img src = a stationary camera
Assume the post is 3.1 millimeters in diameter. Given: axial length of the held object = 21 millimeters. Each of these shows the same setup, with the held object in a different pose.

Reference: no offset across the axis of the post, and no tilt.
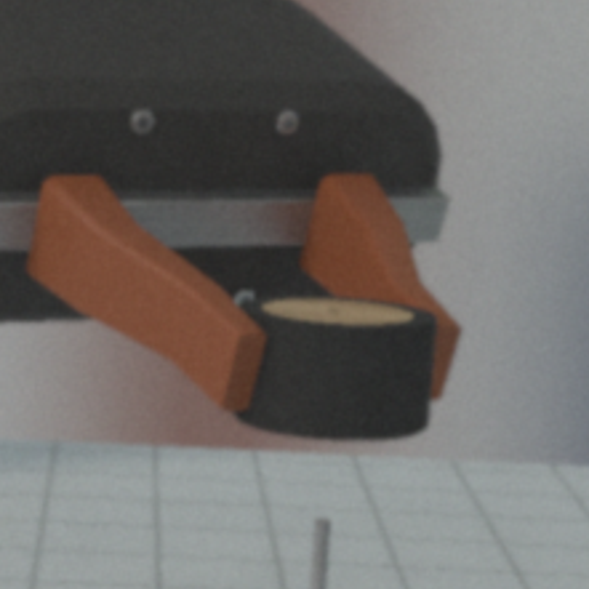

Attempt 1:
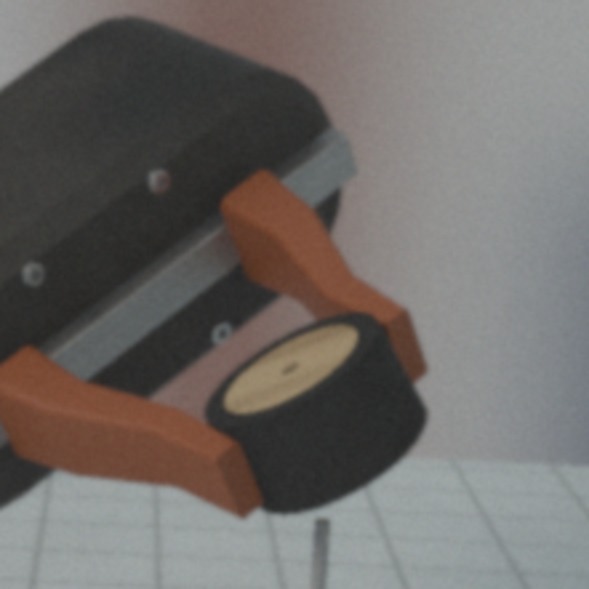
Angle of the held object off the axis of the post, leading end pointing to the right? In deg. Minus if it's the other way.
31
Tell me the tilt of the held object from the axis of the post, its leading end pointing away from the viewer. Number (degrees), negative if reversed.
14

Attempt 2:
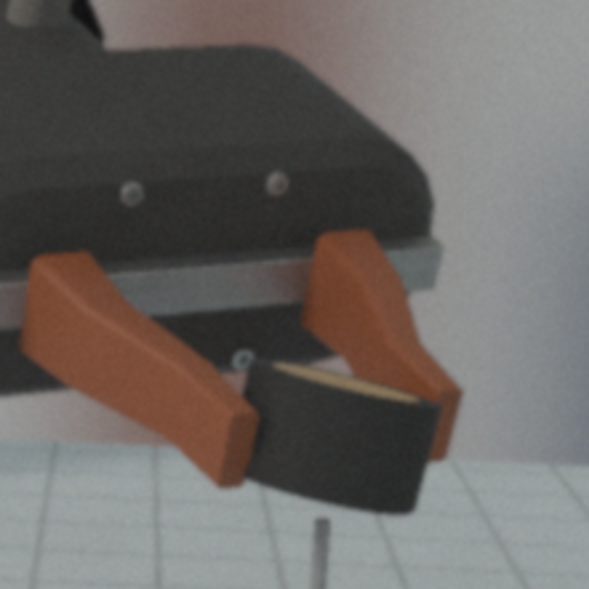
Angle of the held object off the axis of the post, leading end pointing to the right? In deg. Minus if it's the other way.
-10
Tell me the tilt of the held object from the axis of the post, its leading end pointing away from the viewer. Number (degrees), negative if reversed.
-6

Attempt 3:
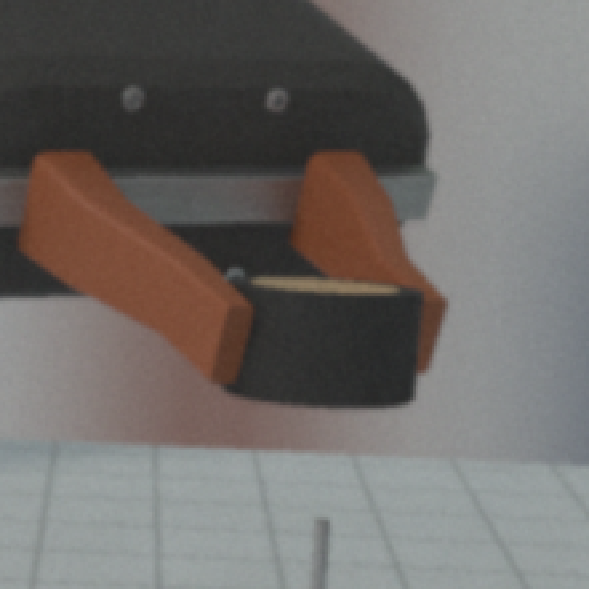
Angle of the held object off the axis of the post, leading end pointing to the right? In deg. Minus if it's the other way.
0
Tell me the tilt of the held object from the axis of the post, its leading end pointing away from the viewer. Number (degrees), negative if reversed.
-3
